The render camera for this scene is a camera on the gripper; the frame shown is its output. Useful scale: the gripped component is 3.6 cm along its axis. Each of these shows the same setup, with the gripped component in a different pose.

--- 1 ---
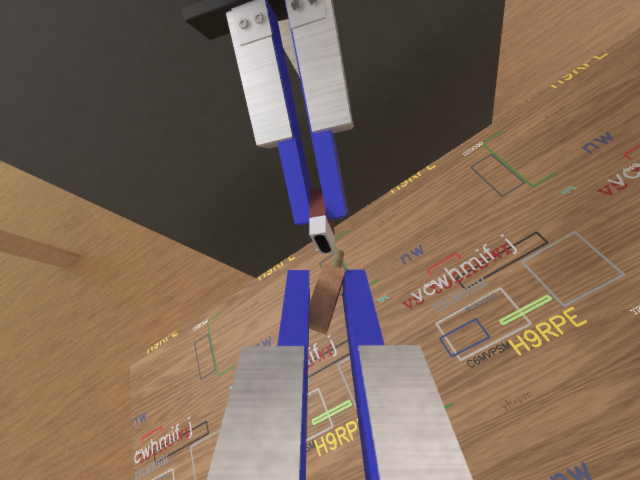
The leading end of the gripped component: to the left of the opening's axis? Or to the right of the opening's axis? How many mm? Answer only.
Right, 8.2 mm
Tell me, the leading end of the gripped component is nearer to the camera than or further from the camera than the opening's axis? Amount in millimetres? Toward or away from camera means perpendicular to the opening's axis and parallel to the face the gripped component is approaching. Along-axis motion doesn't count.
Nearer, 7.6 mm
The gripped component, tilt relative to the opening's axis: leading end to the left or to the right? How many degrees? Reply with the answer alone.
Right, 19.4 deg
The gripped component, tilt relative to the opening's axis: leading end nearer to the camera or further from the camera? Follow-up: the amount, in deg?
Nearer, 5.0 deg
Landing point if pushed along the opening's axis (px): (338, 236)

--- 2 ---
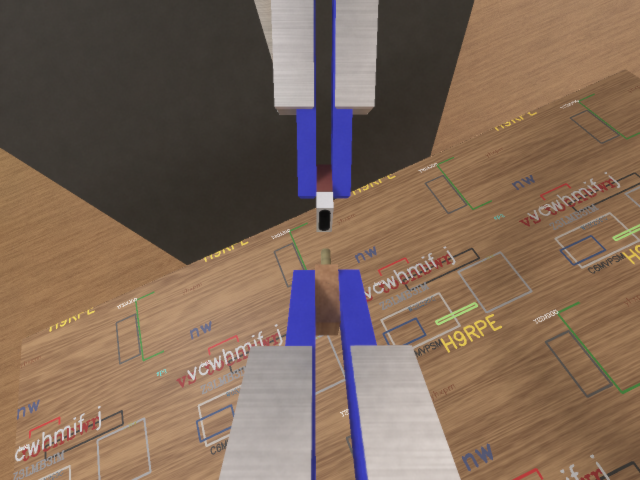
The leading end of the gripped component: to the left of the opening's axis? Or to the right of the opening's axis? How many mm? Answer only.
0.0 mm
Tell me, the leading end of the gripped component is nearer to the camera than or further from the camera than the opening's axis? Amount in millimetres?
0.0 mm
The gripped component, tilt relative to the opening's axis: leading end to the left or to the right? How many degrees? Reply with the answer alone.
0.0 deg
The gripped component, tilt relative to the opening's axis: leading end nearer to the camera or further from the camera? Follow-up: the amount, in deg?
0.0 deg
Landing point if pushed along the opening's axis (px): (324, 220)
